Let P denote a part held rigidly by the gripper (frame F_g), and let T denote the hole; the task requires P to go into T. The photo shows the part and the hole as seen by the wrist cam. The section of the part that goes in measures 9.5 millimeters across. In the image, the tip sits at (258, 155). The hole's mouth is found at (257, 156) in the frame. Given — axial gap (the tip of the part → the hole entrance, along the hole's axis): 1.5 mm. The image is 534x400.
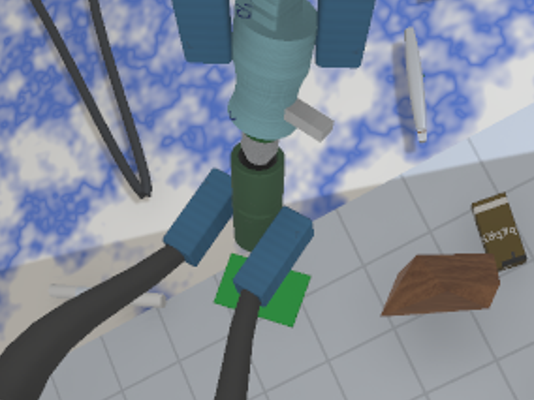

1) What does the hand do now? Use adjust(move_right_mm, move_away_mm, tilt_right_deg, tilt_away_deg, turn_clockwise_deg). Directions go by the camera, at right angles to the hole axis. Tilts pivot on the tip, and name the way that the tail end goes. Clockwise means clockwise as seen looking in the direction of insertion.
adjust(0.0, 1.7, -6, 1, 0)

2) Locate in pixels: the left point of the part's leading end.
(245, 154)

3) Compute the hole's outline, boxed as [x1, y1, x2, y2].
[239, 143, 276, 169]

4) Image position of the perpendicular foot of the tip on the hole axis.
(257, 151)

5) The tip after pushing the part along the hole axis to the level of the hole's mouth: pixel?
(258, 160)
